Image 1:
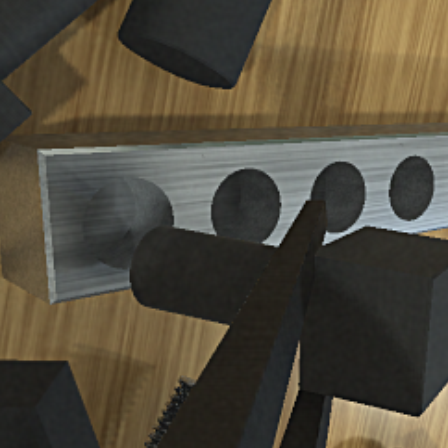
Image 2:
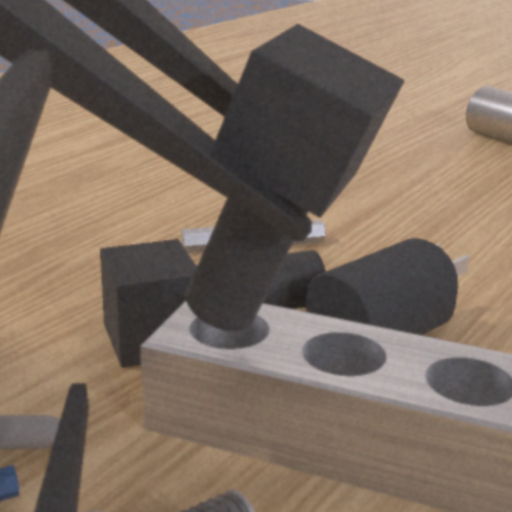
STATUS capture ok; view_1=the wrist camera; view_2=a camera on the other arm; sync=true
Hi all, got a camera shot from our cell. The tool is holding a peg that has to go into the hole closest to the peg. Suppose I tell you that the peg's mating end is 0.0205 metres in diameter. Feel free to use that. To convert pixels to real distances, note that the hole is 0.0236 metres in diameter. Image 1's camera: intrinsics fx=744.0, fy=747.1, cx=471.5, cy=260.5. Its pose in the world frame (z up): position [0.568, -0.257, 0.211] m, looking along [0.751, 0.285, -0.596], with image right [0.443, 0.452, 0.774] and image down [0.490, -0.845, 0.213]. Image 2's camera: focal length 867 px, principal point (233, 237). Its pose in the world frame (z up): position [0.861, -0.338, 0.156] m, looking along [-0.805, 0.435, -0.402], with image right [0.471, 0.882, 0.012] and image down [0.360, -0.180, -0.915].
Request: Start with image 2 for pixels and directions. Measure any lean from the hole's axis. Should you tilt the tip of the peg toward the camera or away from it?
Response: toward
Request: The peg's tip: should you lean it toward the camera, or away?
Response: toward
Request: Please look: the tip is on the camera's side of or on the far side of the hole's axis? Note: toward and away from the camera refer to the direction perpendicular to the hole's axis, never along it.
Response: Camera's side
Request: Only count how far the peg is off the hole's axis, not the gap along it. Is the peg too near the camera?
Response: Yes
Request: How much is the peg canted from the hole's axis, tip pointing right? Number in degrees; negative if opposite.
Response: -19.7
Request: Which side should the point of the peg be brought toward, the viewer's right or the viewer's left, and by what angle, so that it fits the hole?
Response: The viewer's right, 19.7°
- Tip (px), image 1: (159, 266)
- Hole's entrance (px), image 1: (130, 223)
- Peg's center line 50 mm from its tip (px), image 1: (343, 304)
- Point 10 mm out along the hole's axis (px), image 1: (150, 231)
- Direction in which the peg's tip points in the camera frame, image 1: [-0.95, -0.17, 0.25]
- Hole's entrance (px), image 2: (229, 328)
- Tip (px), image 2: (220, 305)
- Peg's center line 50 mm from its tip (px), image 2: (289, 157)
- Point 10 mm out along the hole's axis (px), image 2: (230, 298)
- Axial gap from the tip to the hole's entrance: 12.1 mm
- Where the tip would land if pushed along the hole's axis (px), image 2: (220, 342)
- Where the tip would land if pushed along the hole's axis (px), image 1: (134, 256)
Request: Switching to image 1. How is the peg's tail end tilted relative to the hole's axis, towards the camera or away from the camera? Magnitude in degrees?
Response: Away, 20.7°
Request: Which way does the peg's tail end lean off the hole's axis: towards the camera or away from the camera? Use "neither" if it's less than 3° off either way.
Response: Away
